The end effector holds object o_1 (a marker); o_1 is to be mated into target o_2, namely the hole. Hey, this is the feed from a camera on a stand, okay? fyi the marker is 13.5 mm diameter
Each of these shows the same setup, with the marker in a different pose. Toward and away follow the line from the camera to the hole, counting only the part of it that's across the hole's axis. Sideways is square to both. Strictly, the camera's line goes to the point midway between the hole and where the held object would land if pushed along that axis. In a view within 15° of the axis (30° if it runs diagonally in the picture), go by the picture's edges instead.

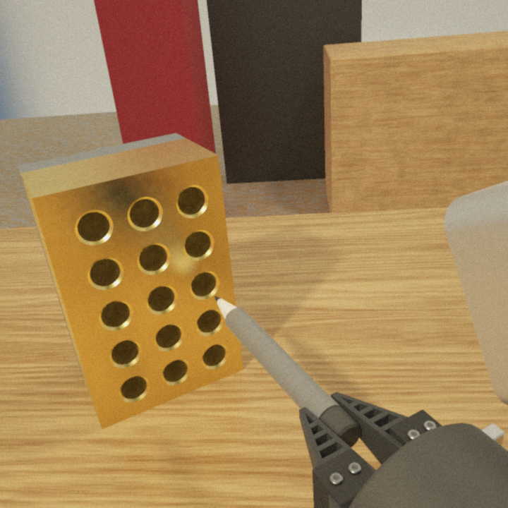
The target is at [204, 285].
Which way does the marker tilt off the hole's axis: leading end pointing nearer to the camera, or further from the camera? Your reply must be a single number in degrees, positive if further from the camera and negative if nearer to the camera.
0
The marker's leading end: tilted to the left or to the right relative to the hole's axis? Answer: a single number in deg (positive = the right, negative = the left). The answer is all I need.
0
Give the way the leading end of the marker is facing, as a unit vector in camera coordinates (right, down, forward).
[-0.48, -0.37, 0.79]

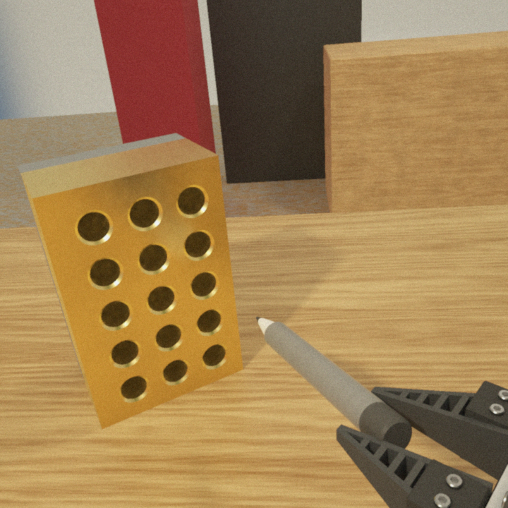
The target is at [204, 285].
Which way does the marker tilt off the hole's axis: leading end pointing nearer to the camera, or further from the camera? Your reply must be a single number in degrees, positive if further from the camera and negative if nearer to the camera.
14
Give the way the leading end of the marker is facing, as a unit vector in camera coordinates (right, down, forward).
[-0.36, -0.20, 0.91]

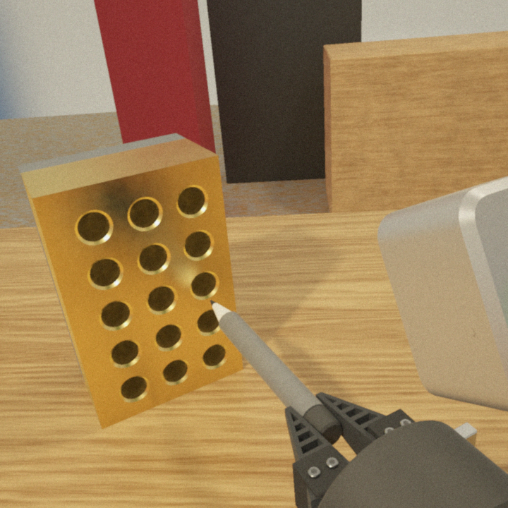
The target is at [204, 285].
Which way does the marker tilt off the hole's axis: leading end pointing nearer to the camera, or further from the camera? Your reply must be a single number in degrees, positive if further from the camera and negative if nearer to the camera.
1
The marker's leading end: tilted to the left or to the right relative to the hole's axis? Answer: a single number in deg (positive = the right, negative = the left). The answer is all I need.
0
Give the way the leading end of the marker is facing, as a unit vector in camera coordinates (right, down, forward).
[-0.46, -0.37, 0.81]

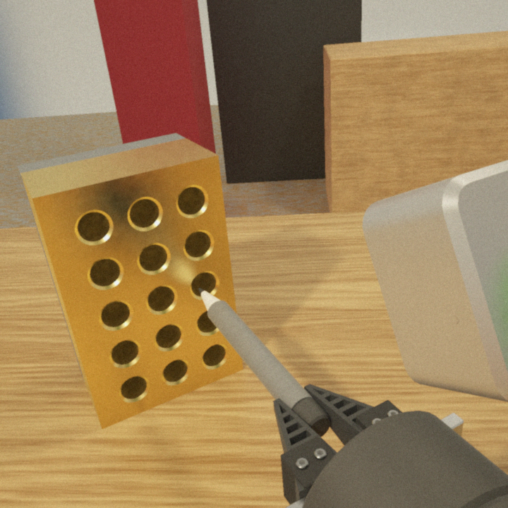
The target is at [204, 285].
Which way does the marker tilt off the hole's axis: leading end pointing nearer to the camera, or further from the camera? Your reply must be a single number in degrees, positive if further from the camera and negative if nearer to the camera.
-2
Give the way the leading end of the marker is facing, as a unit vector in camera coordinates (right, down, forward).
[-0.48, -0.41, 0.78]

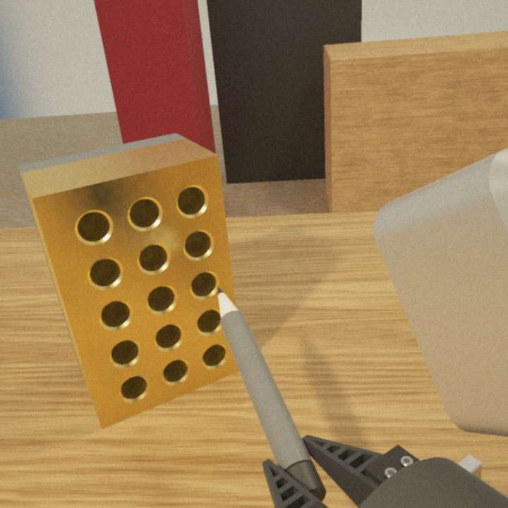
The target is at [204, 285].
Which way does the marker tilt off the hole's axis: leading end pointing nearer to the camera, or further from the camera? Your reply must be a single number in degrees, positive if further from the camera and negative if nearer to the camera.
-4
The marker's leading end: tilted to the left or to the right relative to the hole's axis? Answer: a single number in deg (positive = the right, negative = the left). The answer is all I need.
14
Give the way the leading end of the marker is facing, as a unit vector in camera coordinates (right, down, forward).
[-0.32, -0.57, 0.76]

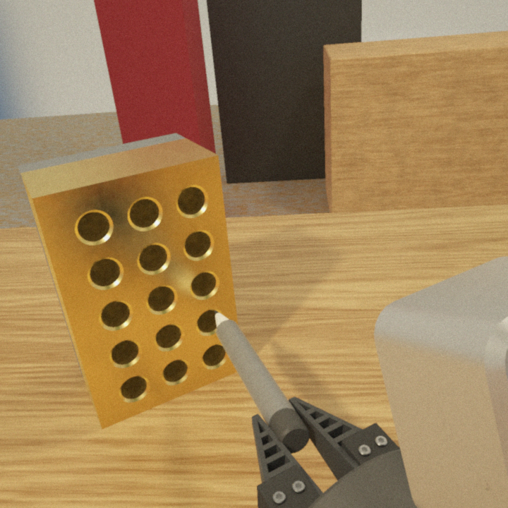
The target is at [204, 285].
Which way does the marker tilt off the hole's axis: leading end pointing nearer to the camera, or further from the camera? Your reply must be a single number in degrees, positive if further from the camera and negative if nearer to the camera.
11
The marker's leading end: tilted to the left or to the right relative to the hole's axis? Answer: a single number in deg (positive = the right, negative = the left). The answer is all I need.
5
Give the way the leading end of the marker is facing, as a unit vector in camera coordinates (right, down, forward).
[-0.32, -0.30, 0.90]

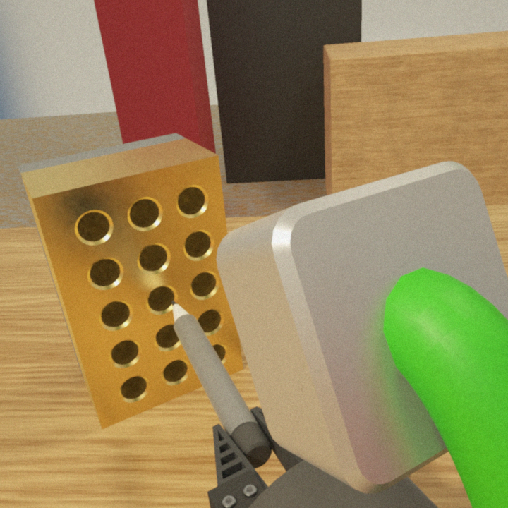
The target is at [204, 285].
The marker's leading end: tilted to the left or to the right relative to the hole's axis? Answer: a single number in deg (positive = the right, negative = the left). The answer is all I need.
5
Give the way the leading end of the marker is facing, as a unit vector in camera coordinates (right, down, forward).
[-0.39, -0.39, 0.83]

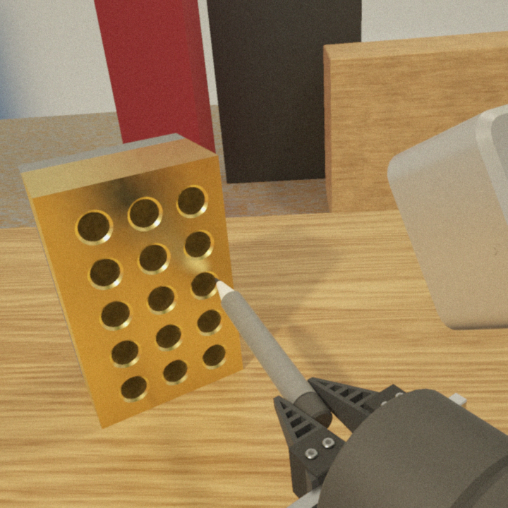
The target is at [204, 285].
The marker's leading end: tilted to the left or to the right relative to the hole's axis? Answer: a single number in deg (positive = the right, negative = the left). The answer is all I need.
6
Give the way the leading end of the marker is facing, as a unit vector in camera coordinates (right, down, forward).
[-0.40, -0.44, 0.80]
